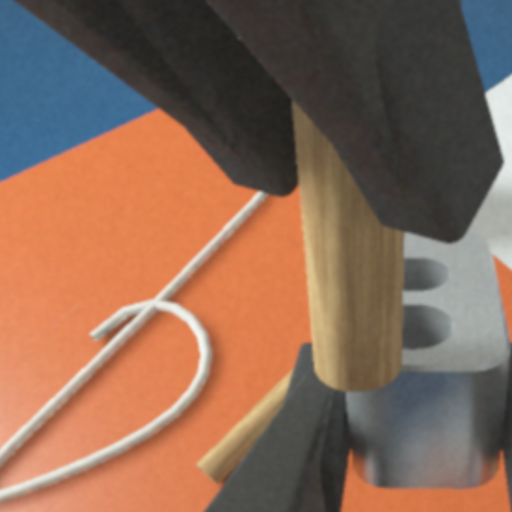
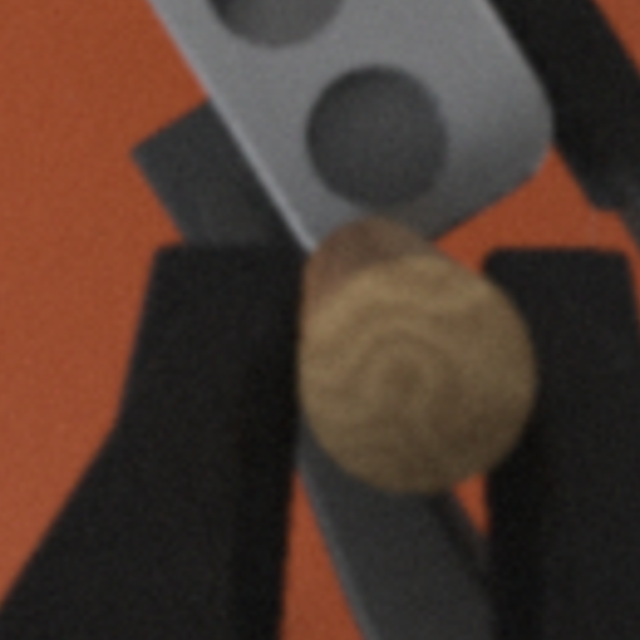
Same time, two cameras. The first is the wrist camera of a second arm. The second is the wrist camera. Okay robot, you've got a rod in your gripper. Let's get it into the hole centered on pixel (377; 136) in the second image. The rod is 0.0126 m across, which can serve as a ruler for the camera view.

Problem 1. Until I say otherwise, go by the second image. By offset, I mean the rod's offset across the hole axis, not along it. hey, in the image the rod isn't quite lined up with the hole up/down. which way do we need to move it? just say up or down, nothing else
up
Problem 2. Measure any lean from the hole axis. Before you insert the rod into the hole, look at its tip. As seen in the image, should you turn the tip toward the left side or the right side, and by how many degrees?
The right side, 3 degrees
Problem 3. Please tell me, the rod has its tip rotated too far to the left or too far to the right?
Too far to the left.
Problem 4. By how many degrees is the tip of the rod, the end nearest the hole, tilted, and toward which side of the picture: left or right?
3° to the left
